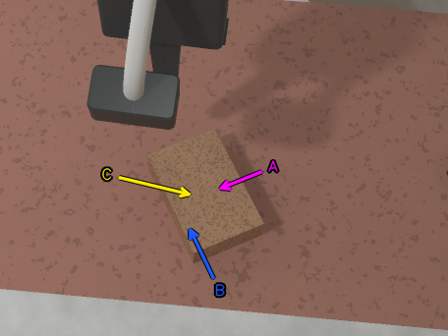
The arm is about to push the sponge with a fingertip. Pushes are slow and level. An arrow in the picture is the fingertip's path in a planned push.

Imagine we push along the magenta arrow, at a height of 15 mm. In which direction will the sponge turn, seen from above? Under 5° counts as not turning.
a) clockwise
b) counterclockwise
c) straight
c
